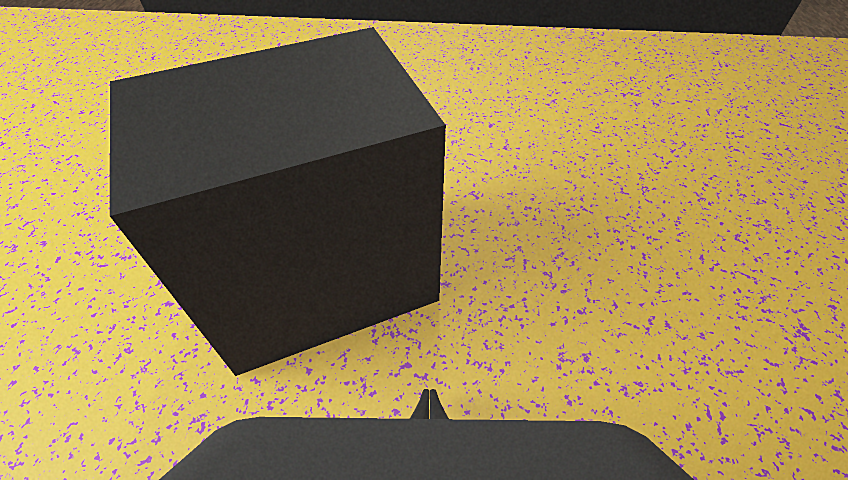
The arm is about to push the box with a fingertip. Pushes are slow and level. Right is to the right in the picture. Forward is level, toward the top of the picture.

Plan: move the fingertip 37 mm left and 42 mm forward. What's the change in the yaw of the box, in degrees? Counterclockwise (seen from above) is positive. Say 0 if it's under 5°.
0
